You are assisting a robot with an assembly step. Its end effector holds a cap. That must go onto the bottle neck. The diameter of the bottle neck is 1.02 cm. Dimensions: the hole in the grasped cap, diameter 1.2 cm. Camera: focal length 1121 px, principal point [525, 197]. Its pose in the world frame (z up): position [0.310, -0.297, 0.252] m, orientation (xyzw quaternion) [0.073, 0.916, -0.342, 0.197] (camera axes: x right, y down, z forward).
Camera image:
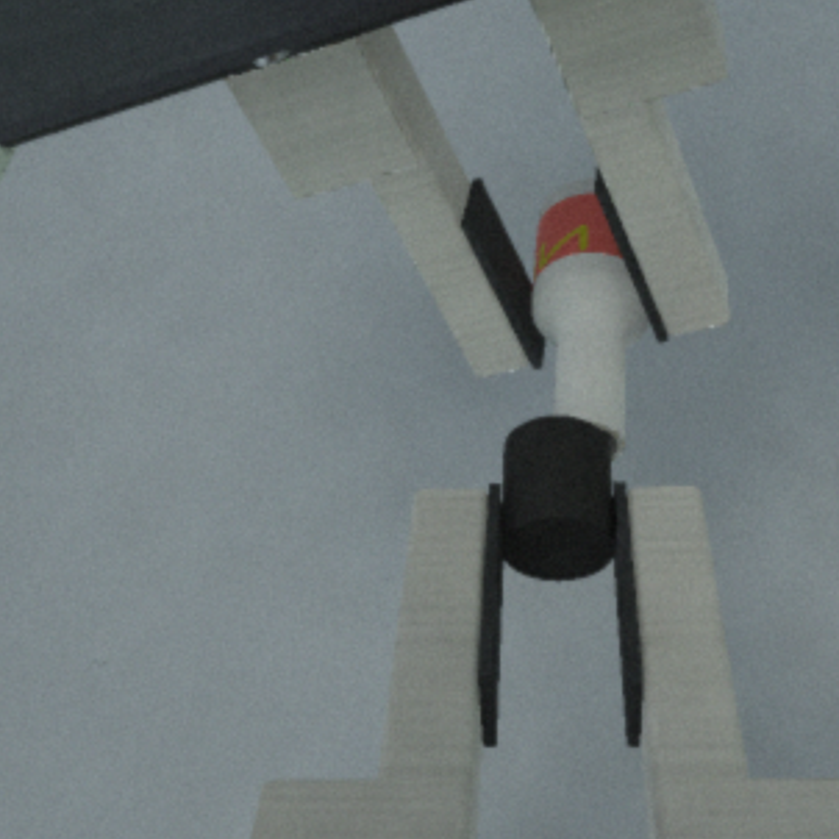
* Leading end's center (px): [556, 447]
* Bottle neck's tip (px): [588, 445]
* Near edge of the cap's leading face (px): [557, 413]
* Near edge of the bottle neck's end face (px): [589, 422]
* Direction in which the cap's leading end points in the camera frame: [0.01, -0.65, 0.76]
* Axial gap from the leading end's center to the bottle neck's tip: 1 mm
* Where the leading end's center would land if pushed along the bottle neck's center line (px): [556, 443]

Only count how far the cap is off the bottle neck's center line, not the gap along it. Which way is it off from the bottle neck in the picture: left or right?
Left

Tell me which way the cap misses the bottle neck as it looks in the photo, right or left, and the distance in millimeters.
Left, 4 millimeters

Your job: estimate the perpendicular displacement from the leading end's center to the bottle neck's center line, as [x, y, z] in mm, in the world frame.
[-4.0, 0.3, -1.7]

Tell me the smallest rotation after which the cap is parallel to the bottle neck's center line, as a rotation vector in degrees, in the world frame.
[1, 0, -3]

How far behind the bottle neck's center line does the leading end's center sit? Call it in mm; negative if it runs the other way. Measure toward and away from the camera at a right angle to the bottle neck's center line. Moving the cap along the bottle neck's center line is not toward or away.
0

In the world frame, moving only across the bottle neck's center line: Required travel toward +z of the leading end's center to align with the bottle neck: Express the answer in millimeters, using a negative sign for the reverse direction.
-2
